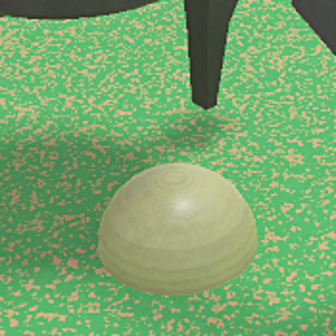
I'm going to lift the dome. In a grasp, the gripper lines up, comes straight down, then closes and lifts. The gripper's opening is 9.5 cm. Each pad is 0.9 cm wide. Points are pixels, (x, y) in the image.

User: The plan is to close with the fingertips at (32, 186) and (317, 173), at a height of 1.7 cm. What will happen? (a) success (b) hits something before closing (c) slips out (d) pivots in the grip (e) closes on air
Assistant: c
